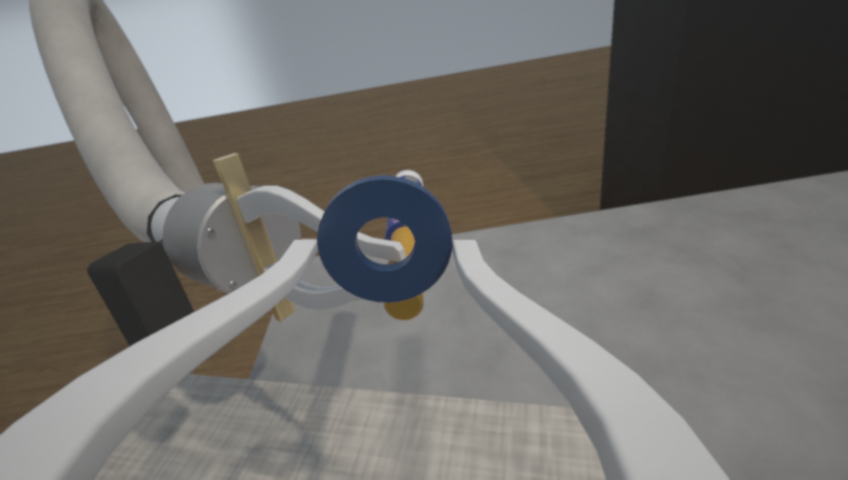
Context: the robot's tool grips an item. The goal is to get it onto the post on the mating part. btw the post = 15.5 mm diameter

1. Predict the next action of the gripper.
Shift the item 8.1 mm to the right and 30.6 mm away from the viewer. Then push it straight on.

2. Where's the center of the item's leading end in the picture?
[386, 238]

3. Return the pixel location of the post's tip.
[403, 305]

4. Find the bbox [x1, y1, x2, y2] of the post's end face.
[386, 291, 420, 319]

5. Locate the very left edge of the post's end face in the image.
[386, 304]

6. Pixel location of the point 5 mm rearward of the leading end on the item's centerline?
[385, 244]

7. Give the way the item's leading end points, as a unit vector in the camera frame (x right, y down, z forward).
[-0.02, -0.40, 0.91]

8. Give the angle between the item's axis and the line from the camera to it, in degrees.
24°

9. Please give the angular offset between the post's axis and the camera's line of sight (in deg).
33°

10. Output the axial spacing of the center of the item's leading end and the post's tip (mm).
6.8 mm

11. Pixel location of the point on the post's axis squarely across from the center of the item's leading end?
[403, 315]

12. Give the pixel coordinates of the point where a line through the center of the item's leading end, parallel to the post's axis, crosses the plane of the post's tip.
[387, 230]
